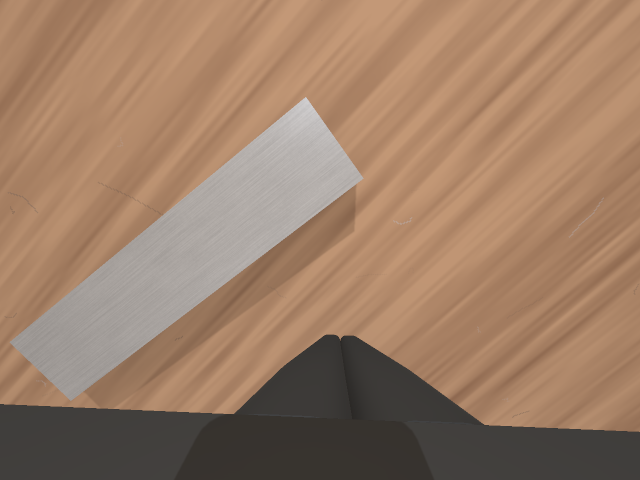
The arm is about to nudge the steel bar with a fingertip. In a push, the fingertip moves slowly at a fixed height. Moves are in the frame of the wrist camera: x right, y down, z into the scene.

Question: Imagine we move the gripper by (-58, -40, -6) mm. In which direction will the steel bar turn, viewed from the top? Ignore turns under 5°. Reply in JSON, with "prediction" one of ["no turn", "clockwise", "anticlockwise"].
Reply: {"prediction": "anticlockwise"}

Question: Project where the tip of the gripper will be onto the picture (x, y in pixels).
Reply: (185, 250)

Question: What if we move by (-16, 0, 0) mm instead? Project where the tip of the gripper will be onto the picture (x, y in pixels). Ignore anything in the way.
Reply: (299, 349)
